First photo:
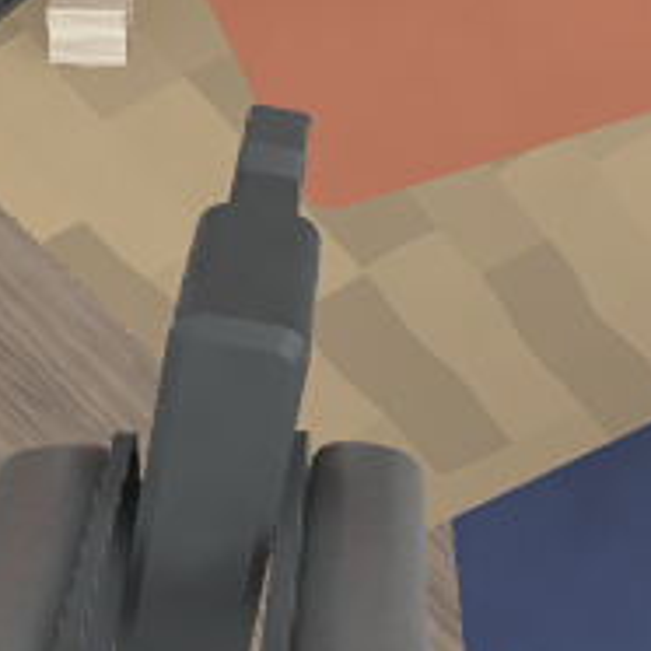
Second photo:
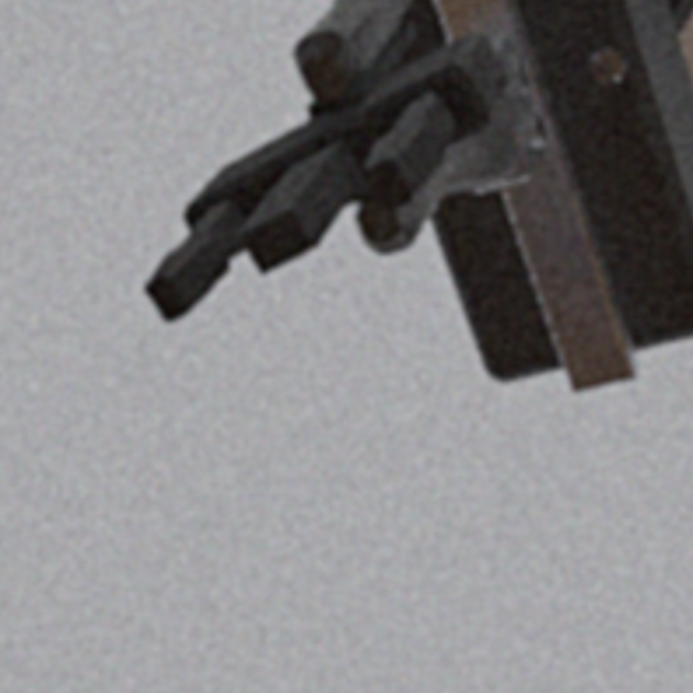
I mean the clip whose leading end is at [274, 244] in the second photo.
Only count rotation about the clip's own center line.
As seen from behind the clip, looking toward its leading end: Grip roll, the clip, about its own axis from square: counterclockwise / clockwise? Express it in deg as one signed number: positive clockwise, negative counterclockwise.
11
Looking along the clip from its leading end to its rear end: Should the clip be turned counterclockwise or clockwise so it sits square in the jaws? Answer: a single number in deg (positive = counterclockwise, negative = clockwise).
-11
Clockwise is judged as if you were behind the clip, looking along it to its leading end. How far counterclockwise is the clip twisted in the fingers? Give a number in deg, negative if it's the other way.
-11
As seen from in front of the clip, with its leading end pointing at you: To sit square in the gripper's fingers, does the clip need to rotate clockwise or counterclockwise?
clockwise
